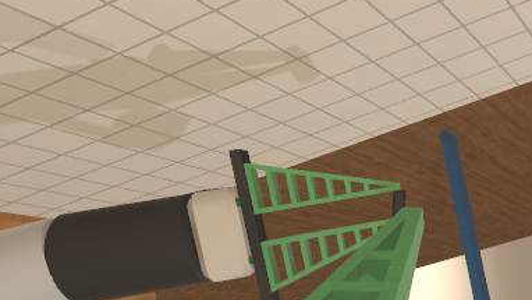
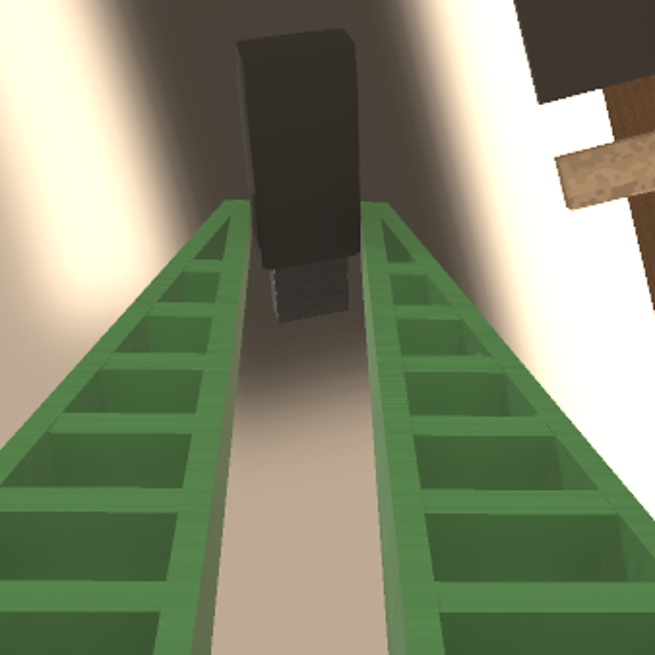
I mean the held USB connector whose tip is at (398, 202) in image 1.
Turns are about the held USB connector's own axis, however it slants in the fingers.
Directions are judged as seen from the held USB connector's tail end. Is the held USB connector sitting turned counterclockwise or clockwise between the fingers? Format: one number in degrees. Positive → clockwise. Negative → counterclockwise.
-13
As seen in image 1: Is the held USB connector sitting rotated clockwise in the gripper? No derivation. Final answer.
yes
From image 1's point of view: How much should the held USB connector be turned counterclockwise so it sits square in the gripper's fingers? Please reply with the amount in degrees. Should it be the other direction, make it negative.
+13
